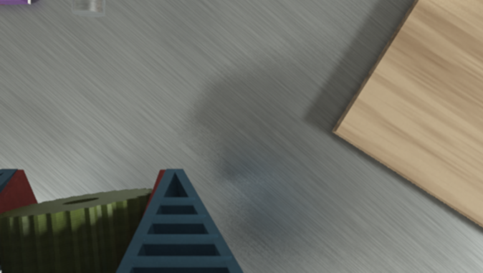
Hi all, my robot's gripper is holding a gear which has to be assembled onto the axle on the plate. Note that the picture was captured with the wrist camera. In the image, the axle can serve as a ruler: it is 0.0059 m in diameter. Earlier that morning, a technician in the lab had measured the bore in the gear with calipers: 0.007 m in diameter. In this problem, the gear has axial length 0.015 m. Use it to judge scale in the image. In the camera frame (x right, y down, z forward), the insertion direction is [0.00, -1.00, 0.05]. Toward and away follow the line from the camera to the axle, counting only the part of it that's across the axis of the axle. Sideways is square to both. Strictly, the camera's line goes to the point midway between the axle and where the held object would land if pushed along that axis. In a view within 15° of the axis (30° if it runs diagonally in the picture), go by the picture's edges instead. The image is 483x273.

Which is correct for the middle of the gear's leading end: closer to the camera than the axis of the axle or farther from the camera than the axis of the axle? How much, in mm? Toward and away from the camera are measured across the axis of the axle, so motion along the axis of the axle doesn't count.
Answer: 7 mm farther
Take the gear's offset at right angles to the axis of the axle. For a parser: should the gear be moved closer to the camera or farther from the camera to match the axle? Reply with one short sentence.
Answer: It should be moved closer to the camera.
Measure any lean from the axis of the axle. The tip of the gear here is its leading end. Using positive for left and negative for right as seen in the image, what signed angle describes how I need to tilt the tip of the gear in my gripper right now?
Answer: -6.2°
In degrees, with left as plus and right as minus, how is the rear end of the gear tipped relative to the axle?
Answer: -6.2°
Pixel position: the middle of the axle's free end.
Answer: [88, 13]
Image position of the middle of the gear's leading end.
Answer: [80, 201]
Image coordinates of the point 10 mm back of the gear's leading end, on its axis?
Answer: [85, 250]
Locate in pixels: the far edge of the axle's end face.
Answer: [88, 16]
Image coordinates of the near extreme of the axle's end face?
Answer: [88, 10]
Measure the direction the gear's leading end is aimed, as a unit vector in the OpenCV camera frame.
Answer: [-0.12, -0.99, 0.04]
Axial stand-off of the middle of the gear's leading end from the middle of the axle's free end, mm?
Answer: 38 mm
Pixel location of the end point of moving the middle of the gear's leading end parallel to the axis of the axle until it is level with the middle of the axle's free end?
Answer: [84, 20]
